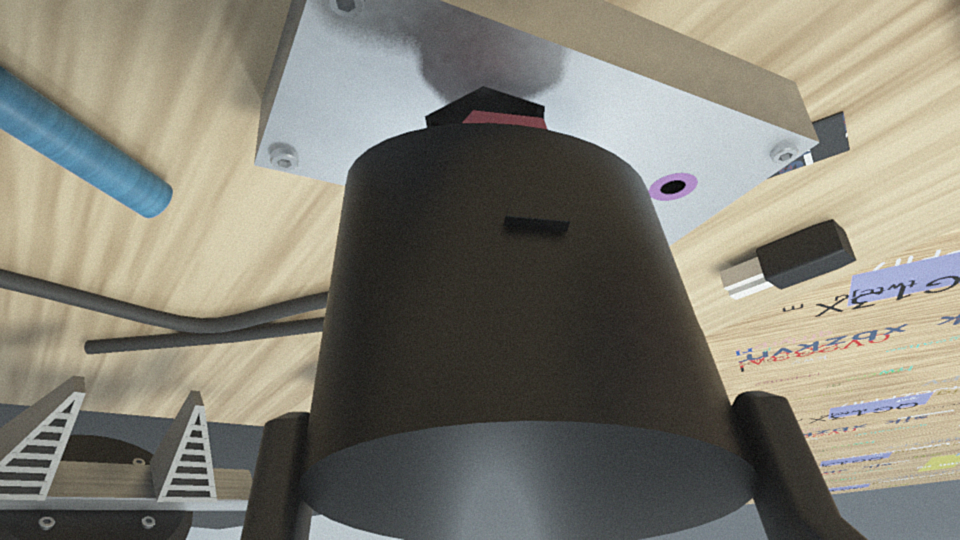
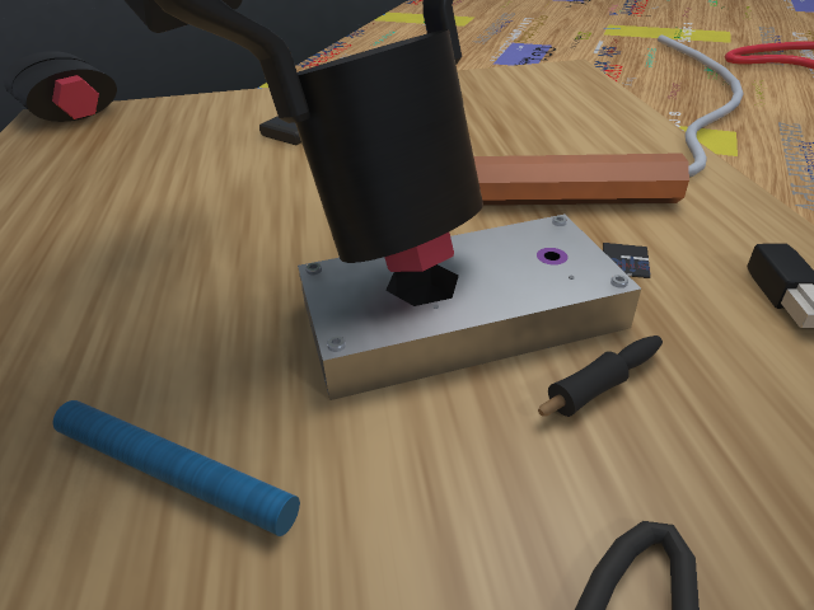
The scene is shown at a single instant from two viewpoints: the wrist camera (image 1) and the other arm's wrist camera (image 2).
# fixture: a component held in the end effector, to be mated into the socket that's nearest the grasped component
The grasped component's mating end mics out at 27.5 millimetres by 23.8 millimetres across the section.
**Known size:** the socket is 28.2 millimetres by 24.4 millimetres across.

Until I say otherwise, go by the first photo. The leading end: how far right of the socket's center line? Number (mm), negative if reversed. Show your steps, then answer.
Leading end at (497, 163), socket at (486, 133)
Gap along the axis ≈ 9.5 mm
Pushed straight in, it lands at (493, 126)
Its miss has a component of 7.9 px right
Scale that way ≈ 4.77 px/mm
Offset = 7.9 / 4.77 = 1.7 mm
=> +1.7
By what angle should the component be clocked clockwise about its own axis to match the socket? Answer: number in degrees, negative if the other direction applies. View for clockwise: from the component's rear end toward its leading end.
+17
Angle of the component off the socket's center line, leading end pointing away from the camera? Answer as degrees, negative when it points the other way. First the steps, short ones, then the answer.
If it were straight, the component would be seen about 53° from end-on
It's seen about 36° from end-on
Its rear end leans 53 - 36 = 17° towards the camera, so its leading end points away from the camera
=> +17
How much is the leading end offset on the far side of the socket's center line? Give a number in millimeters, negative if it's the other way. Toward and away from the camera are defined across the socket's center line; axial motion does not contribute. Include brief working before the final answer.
The first photo: leading end at (497, 163), socket at (486, 133)
The second photo: leading end at (420, 257), socket at (422, 282)
Let g be the gap along the axis, d the offset away from the first photo's camera, and s the offset to the right in the first photo
s ≈ 1.7 mm
In the first photo it looks 6.0 mm out along the axis: 0.77 g + 0.64 d = 6.0
In the second photo it looks 9.2 mm out along the axis: 0.8 g - 0.4 d + 0.44 s = 9.2
Solving: g = 9.5 mm, d = -2.1 mm
=> -2.1
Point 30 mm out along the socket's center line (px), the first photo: (497, 257)
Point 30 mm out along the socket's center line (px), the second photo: (420, 210)
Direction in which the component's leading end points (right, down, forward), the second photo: [0.24, 0.87, 0.43]
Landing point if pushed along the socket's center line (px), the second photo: (421, 278)
